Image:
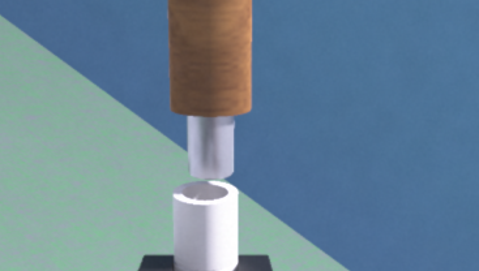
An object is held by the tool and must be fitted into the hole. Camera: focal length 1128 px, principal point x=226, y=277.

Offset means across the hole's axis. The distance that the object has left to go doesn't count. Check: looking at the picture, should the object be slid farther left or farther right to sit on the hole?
Farther left
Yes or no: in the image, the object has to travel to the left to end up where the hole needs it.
Yes
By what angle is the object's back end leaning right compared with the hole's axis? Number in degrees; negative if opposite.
0
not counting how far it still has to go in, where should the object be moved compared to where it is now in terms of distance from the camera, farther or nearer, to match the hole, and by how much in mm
nearer, 2.5 mm
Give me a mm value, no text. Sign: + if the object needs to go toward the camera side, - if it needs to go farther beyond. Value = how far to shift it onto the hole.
2.5
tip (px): x=210, y=172
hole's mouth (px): x=205, y=192
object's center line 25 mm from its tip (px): x=209, y=19
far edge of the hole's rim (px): x=205, y=183
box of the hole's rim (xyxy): [181, 184, 228, 200]
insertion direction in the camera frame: [0.00, 0.90, 0.43]
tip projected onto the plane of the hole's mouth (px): x=210, y=186
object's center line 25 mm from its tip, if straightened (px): x=209, y=19
